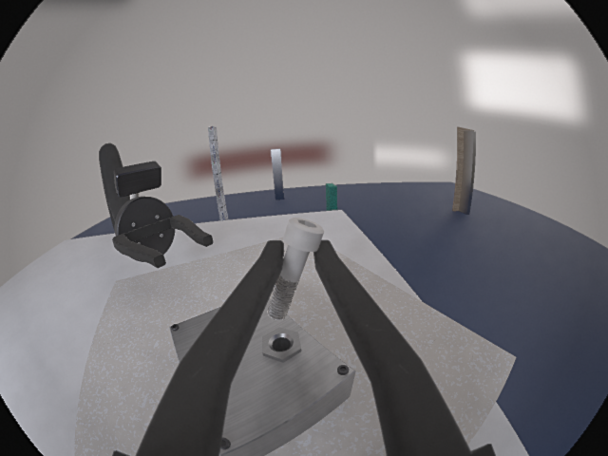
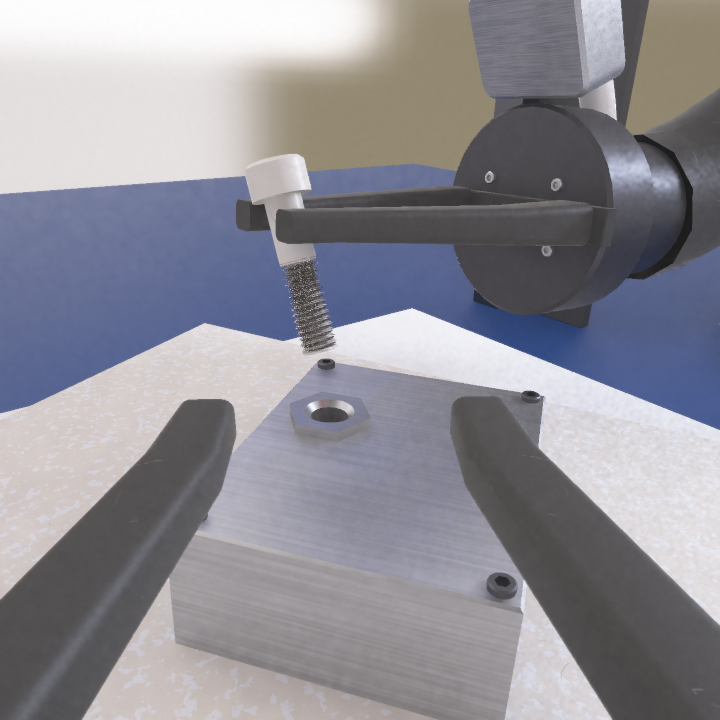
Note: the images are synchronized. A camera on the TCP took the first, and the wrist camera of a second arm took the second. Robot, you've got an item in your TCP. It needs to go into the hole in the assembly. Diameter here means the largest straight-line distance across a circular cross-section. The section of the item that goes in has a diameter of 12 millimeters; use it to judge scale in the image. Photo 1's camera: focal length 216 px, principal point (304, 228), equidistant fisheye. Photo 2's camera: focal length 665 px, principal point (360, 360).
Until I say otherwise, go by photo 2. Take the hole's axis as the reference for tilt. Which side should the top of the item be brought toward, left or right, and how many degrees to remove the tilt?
Right, 15°

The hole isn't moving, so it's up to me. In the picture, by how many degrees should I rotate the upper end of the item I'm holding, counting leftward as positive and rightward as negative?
-15°

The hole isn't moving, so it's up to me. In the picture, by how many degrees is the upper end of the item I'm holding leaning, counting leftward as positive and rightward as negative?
15°

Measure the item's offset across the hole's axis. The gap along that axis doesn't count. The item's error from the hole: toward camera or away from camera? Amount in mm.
Toward camera, 2 mm.

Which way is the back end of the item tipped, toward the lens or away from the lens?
Away from the lens

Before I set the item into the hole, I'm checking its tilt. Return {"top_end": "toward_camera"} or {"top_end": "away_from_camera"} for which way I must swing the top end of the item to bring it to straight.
{"top_end": "toward_camera"}

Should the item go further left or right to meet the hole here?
right

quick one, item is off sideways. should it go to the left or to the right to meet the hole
to the right
